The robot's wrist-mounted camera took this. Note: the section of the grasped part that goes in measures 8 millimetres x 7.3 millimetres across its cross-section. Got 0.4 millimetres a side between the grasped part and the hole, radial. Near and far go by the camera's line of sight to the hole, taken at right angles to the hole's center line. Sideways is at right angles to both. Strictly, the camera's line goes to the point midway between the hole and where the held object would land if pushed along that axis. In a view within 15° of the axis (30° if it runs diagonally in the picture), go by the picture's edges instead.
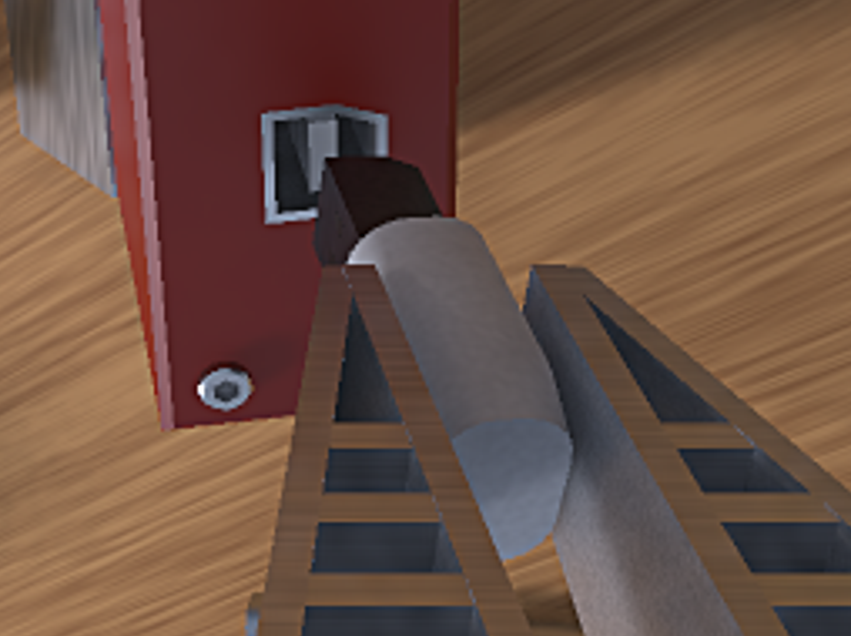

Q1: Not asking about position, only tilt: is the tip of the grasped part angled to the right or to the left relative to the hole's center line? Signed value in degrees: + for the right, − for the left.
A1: -2
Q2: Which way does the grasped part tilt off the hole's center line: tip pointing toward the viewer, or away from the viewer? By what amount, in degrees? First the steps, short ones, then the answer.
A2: Tip at (364, 197)
30 mm back along its center line: (485, 467)
If it were straight, that would be at (463, 458)
The difference has a component of 16.1 px away from the viewer
At about 11.72 px/mm, that's 16.1 / 11.72 = 1.4 mm
Its rear end leans asin(1.4 / 30) = 3° that way, so its tip points toward the viewer
=> toward, 3°
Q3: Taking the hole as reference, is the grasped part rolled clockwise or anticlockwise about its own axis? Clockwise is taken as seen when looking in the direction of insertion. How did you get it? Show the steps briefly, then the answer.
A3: Across its tip, its midline runs from (317, 199) to (412, 195)
Matched to the hole, that would run from (317, 204) to (412, 190)
So it's rolled about 8° clockwise
=> clockwise
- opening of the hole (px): (325, 161)
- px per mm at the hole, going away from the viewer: 10.6
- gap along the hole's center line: 5.5 mm
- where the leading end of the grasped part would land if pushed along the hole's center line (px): (350, 159)
